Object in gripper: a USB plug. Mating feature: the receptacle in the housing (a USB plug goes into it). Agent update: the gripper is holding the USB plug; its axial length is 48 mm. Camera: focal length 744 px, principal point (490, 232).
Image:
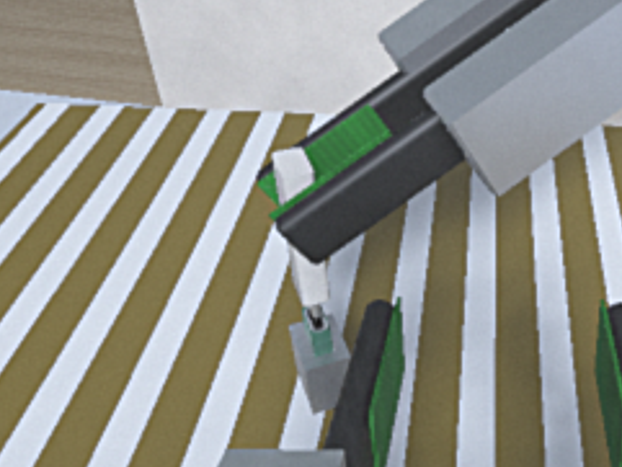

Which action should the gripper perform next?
It's lined up and straight, so slide it straight in.
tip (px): (314, 308)
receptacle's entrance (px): (315, 318)
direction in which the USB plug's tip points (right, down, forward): [-0.04, 0.78, 0.63]
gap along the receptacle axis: 4.1 mm
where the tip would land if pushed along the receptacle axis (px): (316, 318)
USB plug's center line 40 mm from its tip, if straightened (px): (296, 192)
